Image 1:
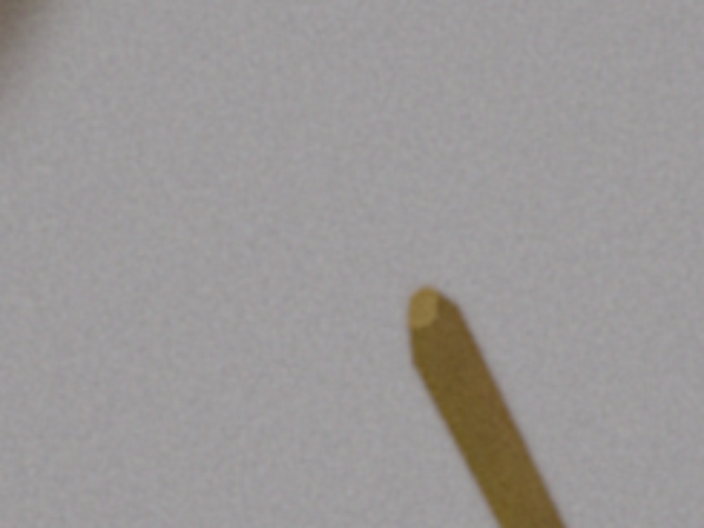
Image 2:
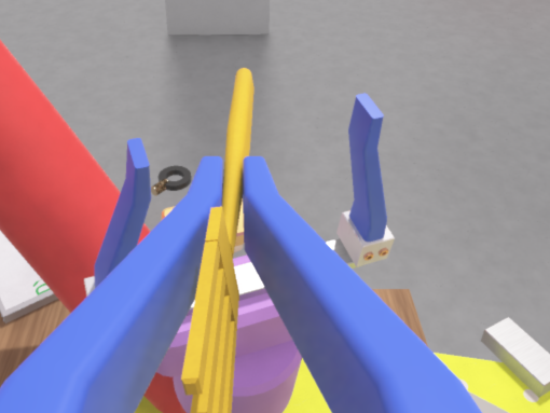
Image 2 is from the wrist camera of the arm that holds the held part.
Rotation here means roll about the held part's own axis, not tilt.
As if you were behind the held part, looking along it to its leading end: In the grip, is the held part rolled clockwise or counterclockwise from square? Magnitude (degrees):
counterclockwise, 9.7°
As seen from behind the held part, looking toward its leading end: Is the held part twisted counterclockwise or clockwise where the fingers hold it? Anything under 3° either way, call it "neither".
counterclockwise
